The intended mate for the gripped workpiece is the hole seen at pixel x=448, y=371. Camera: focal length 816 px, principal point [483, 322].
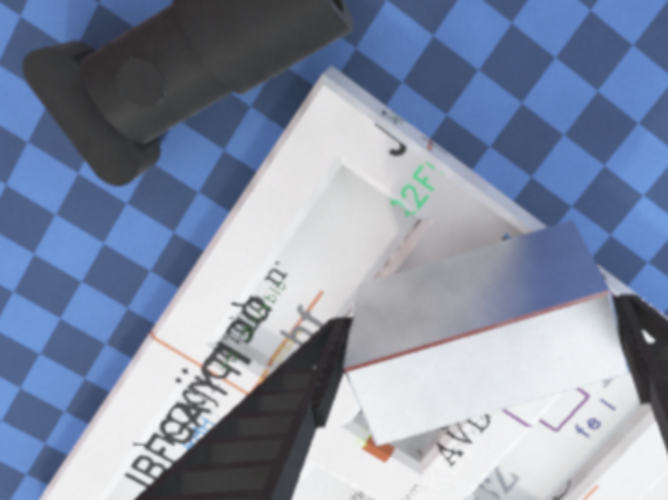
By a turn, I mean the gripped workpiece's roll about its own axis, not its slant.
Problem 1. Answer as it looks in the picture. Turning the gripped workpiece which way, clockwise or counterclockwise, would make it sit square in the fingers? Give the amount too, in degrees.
11.3° clockwise
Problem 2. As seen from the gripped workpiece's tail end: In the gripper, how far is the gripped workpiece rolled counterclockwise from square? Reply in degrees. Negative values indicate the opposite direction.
+11.3
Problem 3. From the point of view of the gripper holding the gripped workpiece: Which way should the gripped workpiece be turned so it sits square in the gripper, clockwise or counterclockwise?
clockwise
